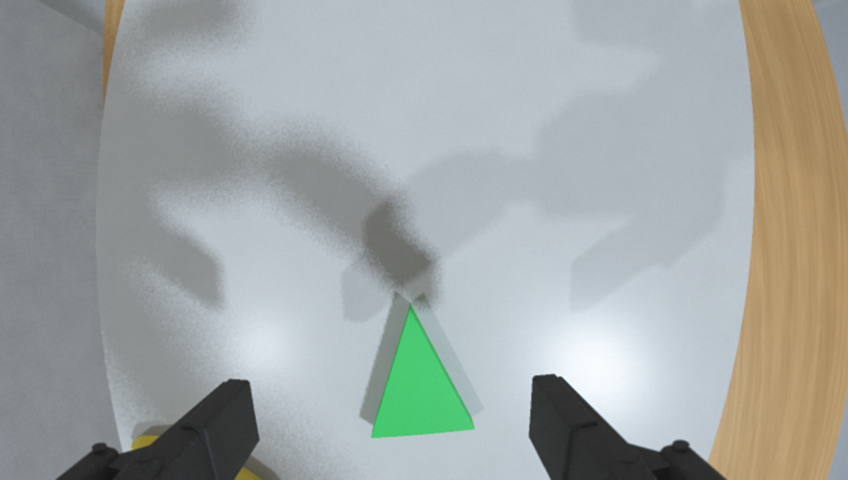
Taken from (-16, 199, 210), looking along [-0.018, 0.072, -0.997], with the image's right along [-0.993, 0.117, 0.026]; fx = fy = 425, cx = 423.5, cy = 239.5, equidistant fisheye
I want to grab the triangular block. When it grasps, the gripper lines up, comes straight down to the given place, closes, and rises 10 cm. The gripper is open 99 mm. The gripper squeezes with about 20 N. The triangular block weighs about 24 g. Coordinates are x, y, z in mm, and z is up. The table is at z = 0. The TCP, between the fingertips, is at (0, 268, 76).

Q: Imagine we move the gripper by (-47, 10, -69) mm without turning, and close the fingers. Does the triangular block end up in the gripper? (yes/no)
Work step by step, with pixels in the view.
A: Open fingertips: (394, 362) and (582, 350)
Their height above the table: 7 mm
Way in: a finger hits the triangular block at (394, 388).
Answer: no
